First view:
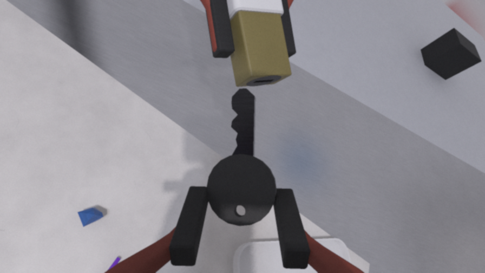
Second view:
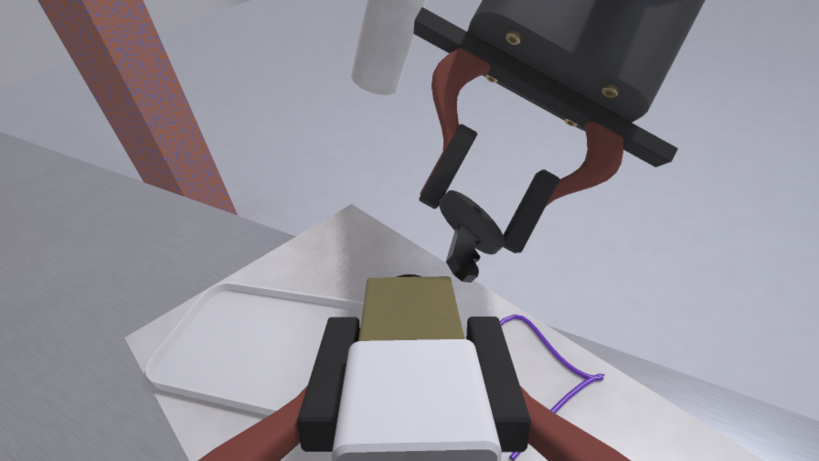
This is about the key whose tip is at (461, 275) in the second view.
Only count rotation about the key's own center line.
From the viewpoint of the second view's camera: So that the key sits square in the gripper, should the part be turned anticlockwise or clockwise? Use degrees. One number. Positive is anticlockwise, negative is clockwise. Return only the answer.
12
